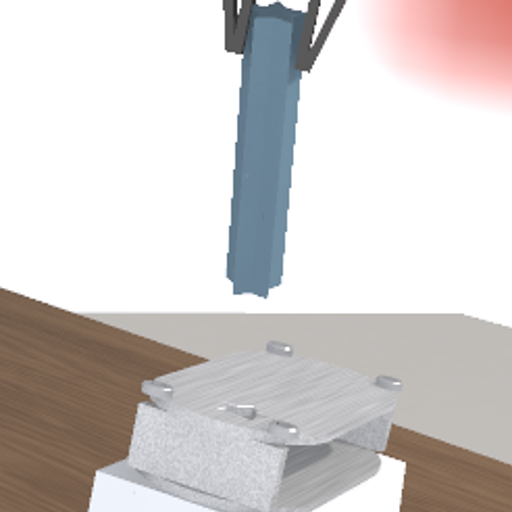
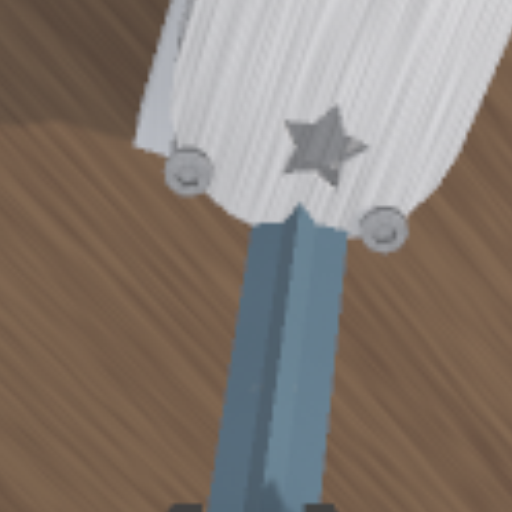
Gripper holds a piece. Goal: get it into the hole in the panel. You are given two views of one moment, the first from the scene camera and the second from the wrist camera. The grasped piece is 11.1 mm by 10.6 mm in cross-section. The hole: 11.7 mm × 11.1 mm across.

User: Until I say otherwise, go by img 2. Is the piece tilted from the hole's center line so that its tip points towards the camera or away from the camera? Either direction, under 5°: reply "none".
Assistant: Towards
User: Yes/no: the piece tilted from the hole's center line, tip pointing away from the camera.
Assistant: No
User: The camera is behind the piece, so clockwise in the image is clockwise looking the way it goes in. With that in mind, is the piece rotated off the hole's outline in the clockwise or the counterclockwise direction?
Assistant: It's rotated off in the counterclockwise direction.
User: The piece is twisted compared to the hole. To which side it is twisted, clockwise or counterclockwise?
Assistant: Counterclockwise
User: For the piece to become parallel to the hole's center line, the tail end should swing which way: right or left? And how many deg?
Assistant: Right, 8°
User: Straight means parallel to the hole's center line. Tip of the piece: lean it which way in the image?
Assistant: Left
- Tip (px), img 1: [252, 286]
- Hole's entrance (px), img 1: [242, 410]
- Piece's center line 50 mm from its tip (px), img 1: [274, 32]
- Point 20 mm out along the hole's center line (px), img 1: [264, 312]
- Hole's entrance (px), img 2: [321, 148]
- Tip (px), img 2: [300, 237]
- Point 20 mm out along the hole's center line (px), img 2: [327, 219]
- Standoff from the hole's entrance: 24.4 mm
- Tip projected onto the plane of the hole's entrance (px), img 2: [295, 149]
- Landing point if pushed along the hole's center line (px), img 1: [226, 406]
